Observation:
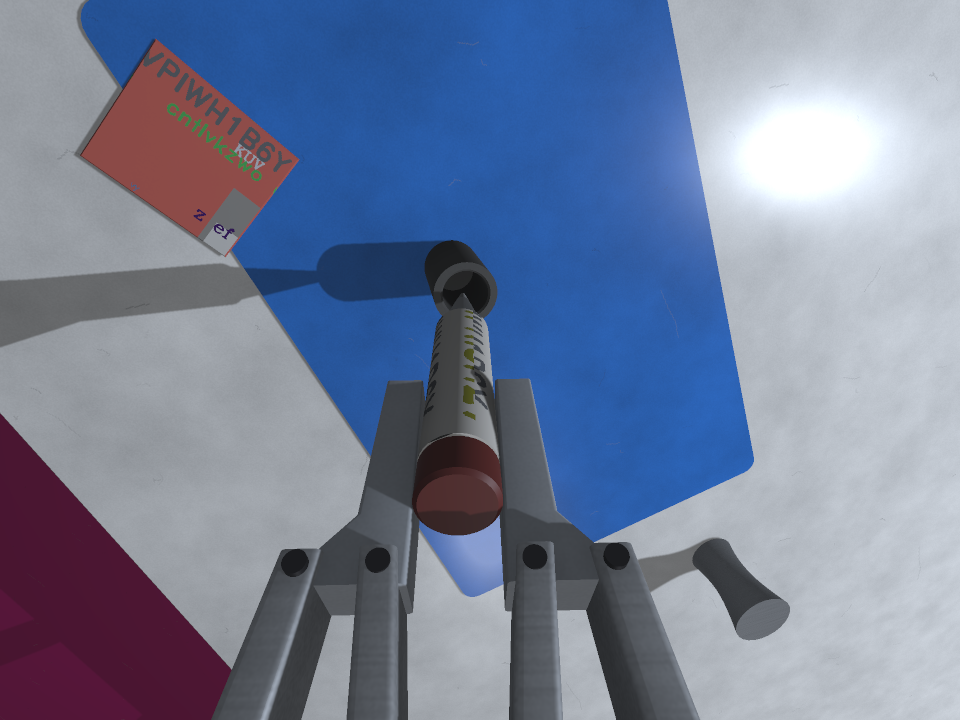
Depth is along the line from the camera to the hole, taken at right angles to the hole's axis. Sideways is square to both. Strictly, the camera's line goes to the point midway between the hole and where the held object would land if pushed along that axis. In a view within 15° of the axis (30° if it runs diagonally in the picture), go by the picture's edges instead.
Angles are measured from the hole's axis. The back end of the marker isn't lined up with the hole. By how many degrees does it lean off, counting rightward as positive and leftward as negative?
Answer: -10°
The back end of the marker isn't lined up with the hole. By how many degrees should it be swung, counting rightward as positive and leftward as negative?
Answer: +10°
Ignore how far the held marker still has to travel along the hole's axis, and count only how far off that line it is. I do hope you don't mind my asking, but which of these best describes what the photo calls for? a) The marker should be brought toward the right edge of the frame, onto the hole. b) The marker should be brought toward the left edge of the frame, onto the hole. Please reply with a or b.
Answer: a
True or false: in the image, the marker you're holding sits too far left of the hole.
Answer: True
